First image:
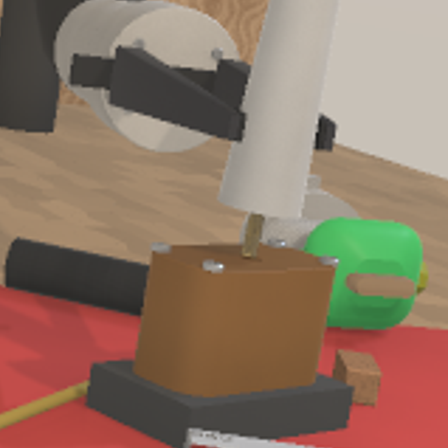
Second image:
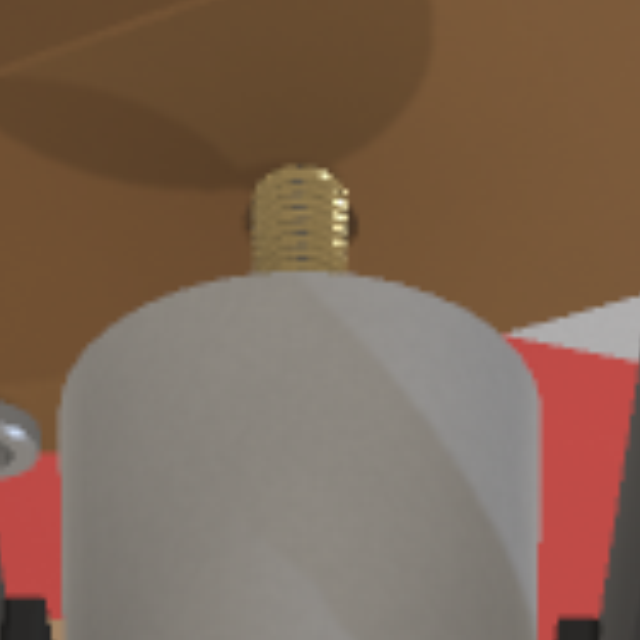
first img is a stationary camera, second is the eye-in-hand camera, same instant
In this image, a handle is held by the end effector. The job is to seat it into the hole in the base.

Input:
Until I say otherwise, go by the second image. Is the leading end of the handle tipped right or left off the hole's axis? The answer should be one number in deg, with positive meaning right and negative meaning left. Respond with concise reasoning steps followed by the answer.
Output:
Leading end at (299, 194)
20 mm back along its center line: (300, 465)
If it were straight, that would be at (284, 465)
The difference has a component of 16.0 px right
At about 16.42 px/mm, that's 16.0 / 16.42 = 1.0 mm
Its tail end leans asin(1.0 / 20) = 3° that way, so its leading end points left
Final answer: -3
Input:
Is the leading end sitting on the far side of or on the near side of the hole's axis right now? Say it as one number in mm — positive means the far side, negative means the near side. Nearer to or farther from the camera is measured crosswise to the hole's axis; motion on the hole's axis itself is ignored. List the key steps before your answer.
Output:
The second image: leading end at (299, 194), hole at (299, 224)
The first image: leading end at (248, 255), hole at (251, 258)
Let g be the gap along the axis, d the offset away from the second image's camera, and s the offset to the right in the second image
s ≈ -0.1 mm
In the second image it looks -1.8 mm out along the axis: 0.79 g + 0.62 d = -1.8
In the first image it looks 0.9 mm out along the axis: 0.98 g - 0.18 d + 0.06 s = 0.9
Solving: g = 0.3 mm, d = -3.3 mm
Final answer: -3.3
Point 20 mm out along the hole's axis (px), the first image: (261, 202)
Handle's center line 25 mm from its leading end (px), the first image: (263, 186)
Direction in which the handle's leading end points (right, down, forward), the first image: [-0.19, 0.96, 0.19]
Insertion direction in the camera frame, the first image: [-0.14, 0.97, 0.20]
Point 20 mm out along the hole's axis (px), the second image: (284, 491)
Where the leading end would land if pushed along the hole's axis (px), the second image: (299, 190)
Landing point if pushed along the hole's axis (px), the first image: (248, 256)
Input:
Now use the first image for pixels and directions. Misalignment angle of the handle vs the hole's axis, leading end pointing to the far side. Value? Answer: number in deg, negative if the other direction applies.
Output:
-1
